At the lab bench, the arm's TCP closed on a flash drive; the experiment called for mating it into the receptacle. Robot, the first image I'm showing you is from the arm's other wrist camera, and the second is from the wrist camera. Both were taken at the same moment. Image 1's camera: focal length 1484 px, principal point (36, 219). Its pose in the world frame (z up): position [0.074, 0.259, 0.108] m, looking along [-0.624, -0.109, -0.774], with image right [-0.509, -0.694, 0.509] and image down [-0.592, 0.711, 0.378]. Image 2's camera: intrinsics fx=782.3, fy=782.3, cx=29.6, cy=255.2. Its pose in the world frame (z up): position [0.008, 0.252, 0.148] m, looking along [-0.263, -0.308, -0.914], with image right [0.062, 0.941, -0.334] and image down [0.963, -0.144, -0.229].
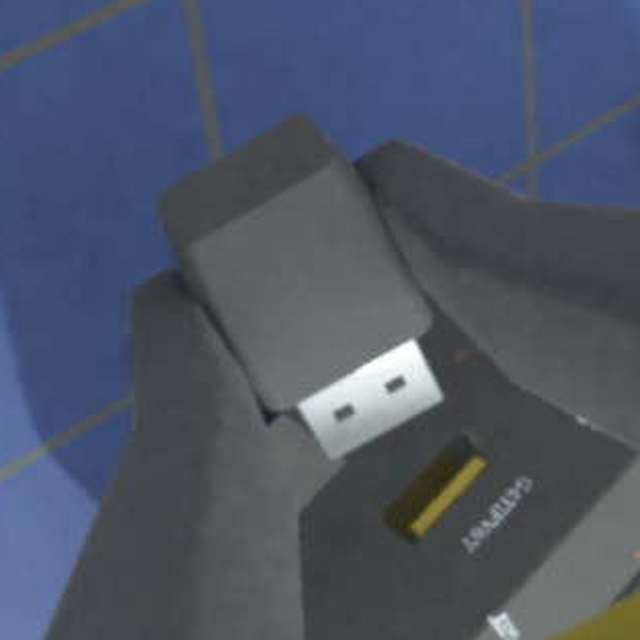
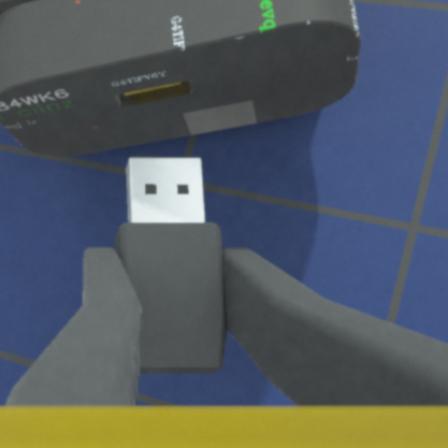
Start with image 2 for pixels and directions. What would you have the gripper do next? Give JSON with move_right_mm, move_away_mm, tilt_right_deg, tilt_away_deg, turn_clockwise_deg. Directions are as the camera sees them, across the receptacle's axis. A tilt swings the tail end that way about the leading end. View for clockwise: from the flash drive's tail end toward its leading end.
{"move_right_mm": -0.4, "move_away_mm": -2.5, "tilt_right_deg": 3, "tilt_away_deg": 2, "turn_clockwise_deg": -20}
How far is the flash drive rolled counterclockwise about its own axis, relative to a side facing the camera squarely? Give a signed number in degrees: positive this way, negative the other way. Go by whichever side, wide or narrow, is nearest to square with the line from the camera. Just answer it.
-11
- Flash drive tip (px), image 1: (378, 414)
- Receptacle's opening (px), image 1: (438, 486)
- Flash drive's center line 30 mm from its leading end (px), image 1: (266, 219)
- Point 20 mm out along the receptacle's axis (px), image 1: (364, 378)
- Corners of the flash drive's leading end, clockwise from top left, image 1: (313, 428), (423, 367), (445, 400), (332, 462)
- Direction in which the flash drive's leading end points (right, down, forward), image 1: [0.45, 0.62, 0.64]
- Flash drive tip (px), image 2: (163, 162)
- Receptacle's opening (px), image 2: (153, 94)
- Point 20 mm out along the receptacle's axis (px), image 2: (164, 205)
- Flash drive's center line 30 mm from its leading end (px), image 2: (171, 337)
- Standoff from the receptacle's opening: 0.011 m
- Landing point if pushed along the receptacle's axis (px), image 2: (156, 100)
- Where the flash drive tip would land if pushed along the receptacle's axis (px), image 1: (419, 473)
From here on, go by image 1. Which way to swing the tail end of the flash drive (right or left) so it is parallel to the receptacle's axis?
Left
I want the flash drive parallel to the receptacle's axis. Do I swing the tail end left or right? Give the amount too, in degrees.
Left, 3 degrees
